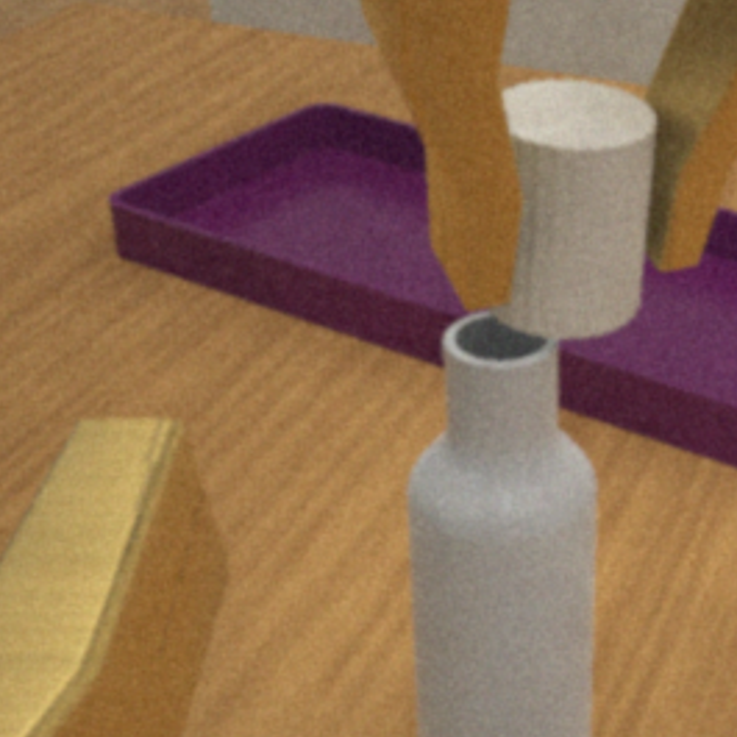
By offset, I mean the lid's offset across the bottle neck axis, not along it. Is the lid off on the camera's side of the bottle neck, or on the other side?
the other side
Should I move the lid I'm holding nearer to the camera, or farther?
I should move it nearer.
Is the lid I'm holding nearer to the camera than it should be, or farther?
It's farther than it should be.
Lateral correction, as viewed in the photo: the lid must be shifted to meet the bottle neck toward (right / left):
Left
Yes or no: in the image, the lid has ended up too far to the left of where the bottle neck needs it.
No
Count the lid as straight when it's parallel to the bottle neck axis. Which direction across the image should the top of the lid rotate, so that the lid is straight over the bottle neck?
Left
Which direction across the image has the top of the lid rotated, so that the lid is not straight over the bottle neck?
Right
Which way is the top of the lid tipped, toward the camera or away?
toward
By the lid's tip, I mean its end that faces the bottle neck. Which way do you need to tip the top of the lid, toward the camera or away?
away
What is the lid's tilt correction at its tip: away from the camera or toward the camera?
The tip needs 3° toward the camera.
